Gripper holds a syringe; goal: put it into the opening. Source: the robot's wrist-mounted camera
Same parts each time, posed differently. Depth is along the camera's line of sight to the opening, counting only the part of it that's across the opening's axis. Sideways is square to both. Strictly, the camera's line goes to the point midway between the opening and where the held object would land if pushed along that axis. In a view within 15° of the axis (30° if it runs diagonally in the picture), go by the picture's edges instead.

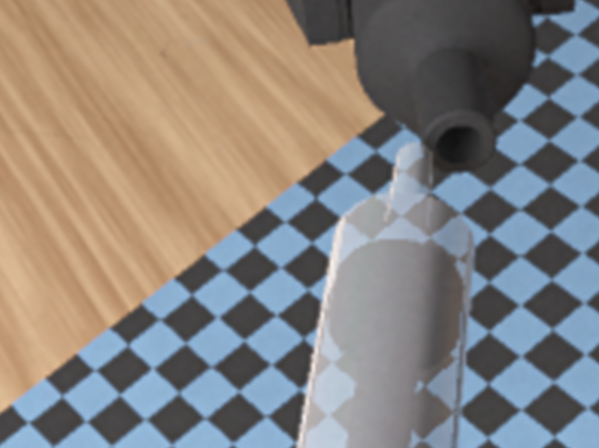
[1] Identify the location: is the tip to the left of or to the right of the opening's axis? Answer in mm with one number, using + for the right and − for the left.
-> -5.2
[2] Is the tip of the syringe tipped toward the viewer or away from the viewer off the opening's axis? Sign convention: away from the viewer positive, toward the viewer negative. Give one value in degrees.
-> -1
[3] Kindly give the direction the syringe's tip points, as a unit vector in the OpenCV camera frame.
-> [0.16, -0.73, 0.66]

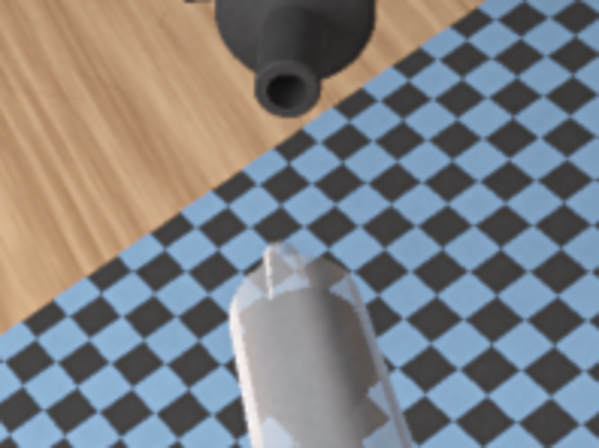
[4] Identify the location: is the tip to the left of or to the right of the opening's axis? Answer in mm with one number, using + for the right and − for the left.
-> 1.3
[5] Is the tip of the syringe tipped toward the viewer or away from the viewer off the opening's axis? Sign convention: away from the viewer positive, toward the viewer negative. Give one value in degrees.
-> 15
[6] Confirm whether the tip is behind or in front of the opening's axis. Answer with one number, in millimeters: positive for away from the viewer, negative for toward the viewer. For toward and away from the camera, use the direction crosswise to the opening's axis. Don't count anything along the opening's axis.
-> 6.1
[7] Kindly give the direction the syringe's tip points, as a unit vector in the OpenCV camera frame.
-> [-0.09, -0.52, 0.85]

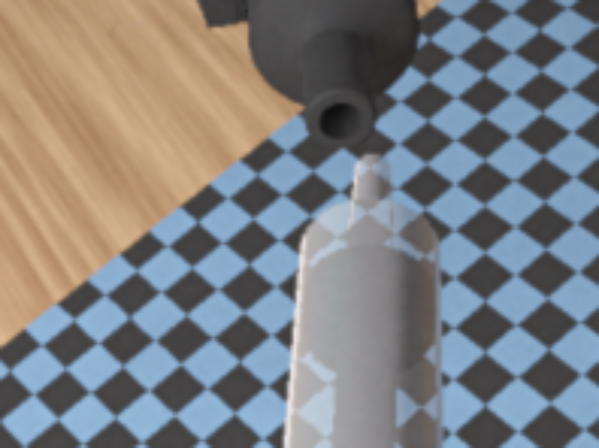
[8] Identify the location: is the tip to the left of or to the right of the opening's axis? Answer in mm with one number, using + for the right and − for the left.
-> 3.3
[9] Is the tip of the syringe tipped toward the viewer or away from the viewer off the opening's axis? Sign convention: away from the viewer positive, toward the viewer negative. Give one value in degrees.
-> 1
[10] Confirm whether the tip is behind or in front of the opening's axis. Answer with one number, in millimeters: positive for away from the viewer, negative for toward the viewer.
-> -1.3
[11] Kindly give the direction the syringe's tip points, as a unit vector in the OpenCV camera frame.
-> [0.08, -0.71, 0.70]

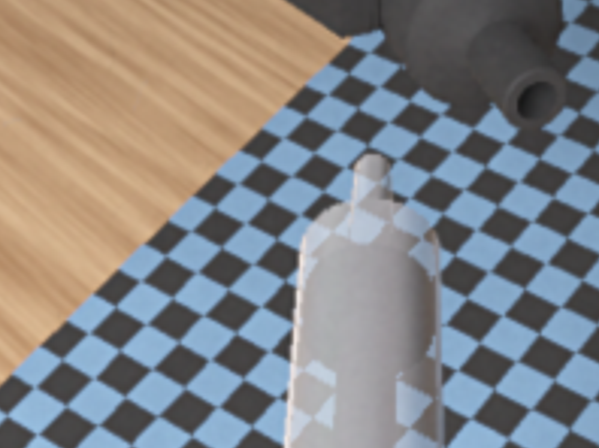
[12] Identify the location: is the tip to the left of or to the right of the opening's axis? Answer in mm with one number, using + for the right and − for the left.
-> -20.5
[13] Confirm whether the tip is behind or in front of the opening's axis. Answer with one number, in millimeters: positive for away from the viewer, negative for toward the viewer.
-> -15.3
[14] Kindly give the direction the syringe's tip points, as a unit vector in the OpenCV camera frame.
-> [0.08, -0.71, 0.70]

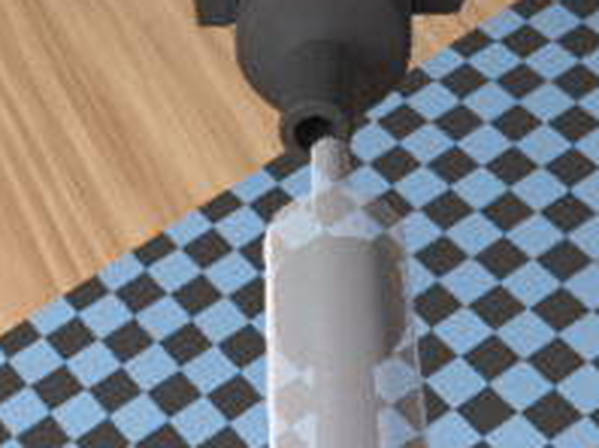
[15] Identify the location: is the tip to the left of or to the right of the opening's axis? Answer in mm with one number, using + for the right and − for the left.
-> 1.7
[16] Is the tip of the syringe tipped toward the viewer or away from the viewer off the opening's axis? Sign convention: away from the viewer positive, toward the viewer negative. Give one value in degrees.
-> -2
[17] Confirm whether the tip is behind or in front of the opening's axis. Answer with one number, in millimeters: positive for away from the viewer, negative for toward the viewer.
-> -0.8
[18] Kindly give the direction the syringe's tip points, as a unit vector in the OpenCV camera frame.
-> [0.00, -0.75, 0.67]

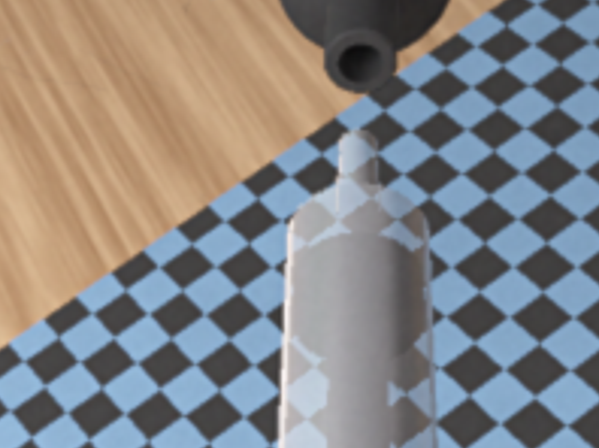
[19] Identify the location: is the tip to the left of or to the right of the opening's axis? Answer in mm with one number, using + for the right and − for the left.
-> 0.2
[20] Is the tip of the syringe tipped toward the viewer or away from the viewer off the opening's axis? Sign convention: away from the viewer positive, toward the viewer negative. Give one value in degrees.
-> -4
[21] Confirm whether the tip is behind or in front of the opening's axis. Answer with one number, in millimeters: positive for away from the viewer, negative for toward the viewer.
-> 3.4
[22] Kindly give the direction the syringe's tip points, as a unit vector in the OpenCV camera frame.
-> [0.05, -0.76, 0.64]

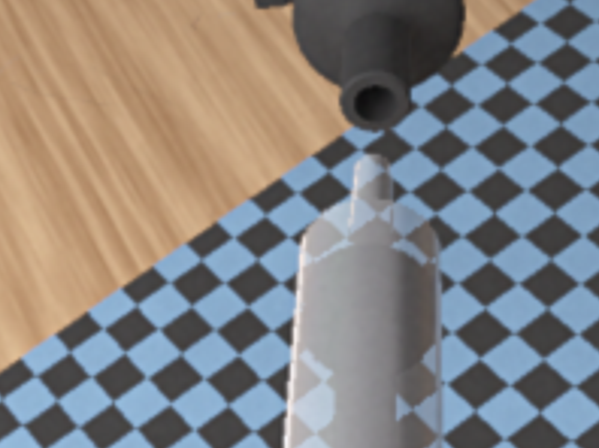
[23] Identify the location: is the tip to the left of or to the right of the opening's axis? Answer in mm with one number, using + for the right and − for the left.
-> 0.0
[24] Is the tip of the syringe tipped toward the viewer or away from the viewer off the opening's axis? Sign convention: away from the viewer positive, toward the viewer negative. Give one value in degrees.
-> 0
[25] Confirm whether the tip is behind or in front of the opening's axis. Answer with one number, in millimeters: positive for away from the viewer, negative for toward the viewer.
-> 0.0
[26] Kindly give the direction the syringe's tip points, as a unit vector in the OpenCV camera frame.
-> [0.08, -0.71, 0.70]
